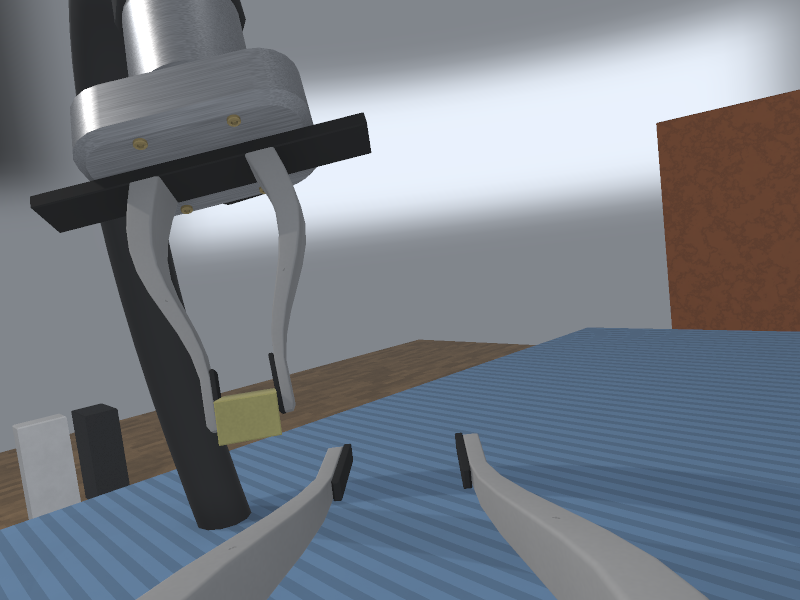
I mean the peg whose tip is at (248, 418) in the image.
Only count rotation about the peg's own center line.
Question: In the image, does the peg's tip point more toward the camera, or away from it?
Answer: toward

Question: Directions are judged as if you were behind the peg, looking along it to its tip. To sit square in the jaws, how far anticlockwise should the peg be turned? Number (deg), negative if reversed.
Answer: -7
